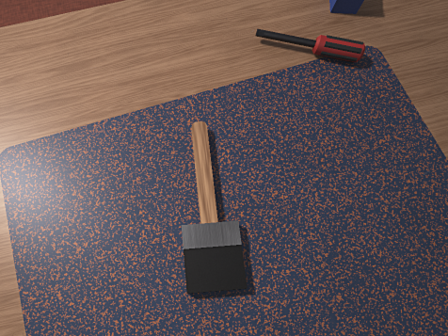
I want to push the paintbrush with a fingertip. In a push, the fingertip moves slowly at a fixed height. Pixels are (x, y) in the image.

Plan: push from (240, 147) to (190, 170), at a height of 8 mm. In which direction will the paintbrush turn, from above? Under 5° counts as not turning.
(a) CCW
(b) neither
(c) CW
a
